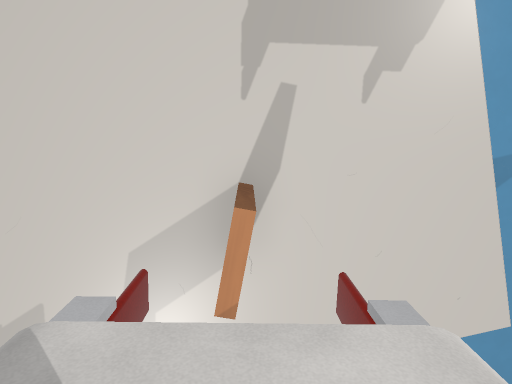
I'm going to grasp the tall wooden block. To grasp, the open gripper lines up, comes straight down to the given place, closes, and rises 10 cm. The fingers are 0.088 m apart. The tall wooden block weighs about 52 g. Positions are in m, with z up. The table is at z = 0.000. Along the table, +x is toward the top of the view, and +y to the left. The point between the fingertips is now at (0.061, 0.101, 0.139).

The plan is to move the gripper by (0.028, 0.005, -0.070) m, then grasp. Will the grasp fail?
No.

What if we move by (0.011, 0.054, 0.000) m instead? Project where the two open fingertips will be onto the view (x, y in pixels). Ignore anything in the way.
(27, 270) and (221, 273)

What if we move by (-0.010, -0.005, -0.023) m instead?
(171, 288) and (333, 291)

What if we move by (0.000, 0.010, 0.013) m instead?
(117, 306) and (323, 308)

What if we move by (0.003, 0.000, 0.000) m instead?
(148, 285) and (337, 287)
